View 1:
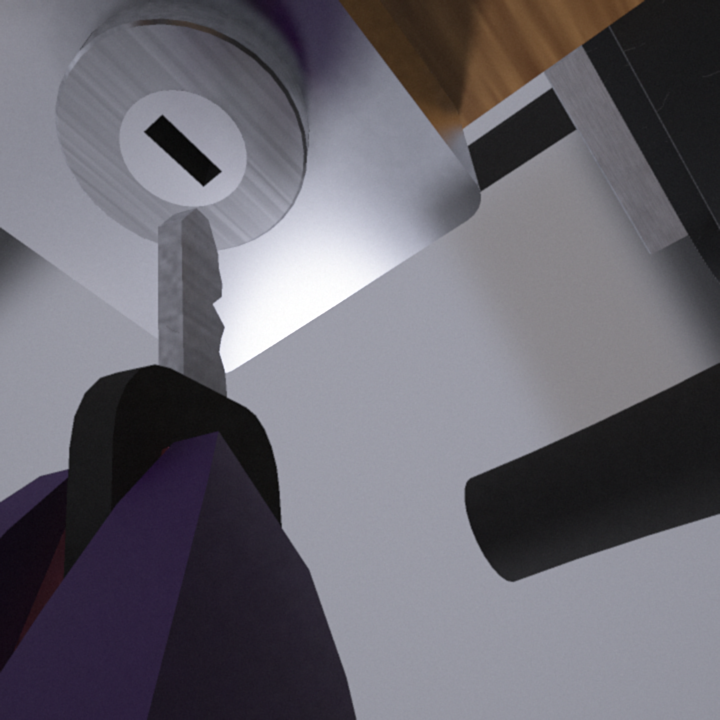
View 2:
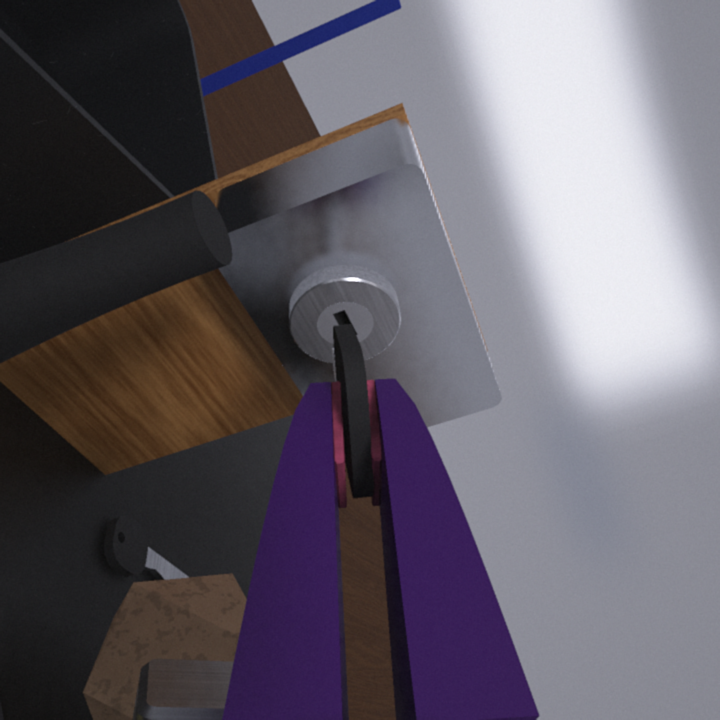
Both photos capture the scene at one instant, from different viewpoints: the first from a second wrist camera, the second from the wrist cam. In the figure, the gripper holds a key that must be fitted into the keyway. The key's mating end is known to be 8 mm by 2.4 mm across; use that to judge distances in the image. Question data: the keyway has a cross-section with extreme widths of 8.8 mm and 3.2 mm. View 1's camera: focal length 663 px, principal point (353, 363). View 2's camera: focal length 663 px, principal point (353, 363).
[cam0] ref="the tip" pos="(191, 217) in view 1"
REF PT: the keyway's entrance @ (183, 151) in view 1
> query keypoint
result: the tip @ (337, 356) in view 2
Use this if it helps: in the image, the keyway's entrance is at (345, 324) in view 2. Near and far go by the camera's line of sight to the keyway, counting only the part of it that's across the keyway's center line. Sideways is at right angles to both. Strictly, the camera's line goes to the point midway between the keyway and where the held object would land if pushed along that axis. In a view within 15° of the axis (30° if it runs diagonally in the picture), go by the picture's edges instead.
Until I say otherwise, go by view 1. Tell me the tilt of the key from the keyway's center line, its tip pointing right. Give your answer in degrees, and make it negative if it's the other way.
-15
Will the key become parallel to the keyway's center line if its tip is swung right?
yes
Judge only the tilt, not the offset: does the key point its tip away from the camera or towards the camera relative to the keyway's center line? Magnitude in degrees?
21° towards
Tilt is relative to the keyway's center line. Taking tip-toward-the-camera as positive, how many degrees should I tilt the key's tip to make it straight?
-21 degrees
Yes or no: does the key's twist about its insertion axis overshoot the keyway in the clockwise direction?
Yes
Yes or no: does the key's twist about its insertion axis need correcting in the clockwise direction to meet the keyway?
No
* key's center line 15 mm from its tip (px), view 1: (194, 358)
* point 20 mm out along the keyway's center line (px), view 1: (147, 258)
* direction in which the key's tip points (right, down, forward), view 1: [-0.10, -0.94, 0.33]
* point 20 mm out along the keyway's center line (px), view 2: (350, 381)
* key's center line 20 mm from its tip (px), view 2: (345, 385)
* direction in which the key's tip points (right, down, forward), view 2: [-0.11, -0.31, 0.95]
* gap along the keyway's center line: 13 mm
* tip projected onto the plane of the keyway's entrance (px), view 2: (334, 321)
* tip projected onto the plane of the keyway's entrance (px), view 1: (209, 154)
